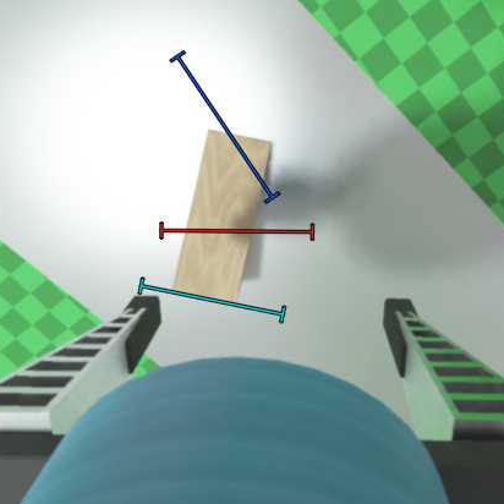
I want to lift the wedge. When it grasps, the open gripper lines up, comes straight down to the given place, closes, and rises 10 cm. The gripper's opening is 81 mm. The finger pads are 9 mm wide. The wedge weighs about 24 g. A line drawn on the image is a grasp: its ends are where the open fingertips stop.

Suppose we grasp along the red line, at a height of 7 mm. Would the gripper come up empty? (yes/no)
no
